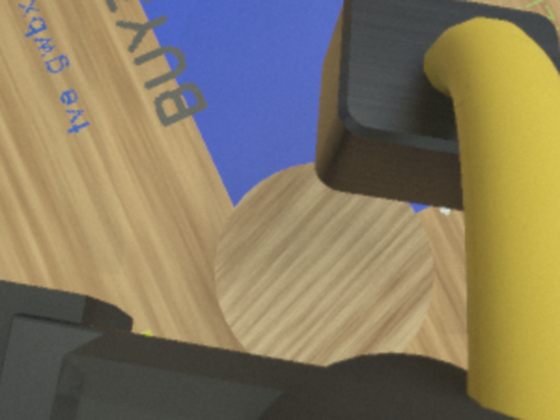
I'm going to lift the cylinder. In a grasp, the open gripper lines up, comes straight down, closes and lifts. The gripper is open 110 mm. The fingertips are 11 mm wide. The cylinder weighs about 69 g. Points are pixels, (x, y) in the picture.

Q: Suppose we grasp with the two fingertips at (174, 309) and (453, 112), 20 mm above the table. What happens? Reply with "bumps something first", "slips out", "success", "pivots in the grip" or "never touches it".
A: success
